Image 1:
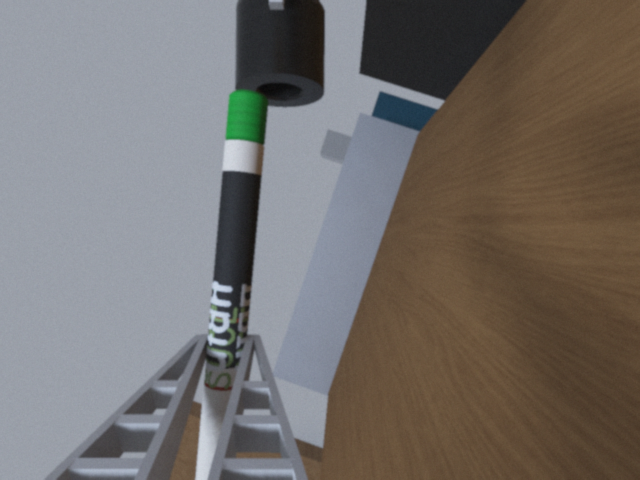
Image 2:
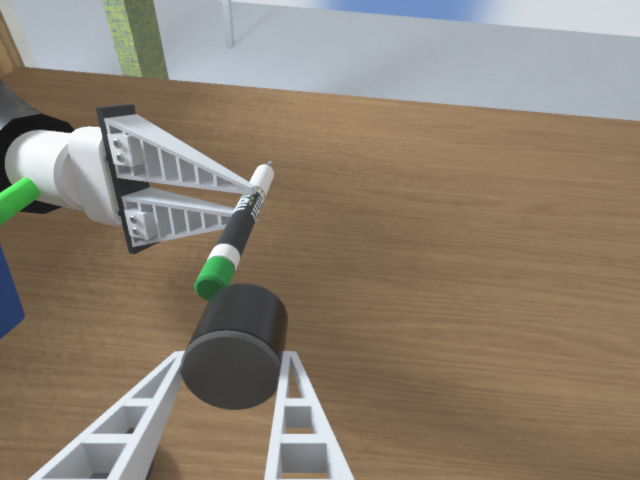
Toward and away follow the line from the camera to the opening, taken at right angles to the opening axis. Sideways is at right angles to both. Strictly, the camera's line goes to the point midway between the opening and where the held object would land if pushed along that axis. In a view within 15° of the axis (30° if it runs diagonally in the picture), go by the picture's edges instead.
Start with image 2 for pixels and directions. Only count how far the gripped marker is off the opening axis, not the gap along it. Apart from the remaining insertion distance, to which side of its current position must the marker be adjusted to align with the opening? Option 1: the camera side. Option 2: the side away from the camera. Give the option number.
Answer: 2

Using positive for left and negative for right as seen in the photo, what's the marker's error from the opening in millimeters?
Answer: +15.8 mm

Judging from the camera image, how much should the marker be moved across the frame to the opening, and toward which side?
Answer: 15.8 mm toward the right

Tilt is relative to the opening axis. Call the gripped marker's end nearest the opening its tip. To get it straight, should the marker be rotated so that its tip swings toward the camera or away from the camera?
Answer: Toward the camera

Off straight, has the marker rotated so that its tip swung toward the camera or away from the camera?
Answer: Away from the camera

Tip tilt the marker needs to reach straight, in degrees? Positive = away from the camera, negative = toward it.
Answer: -5°
